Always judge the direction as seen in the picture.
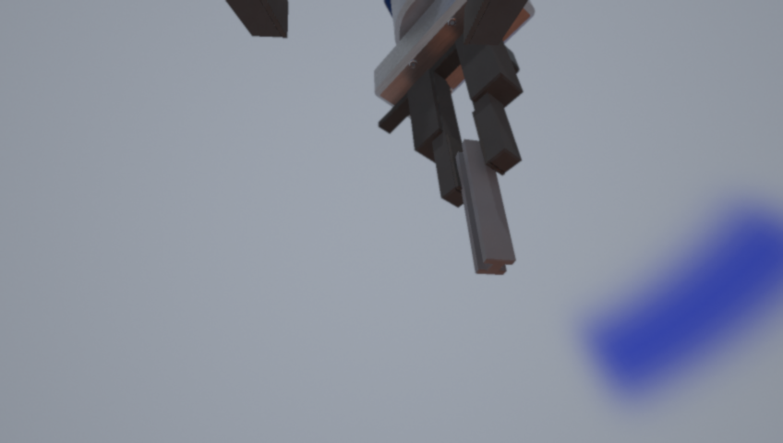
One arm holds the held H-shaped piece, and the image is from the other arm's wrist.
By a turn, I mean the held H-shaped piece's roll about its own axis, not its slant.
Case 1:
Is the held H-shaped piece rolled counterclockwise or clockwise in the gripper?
Counterclockwise
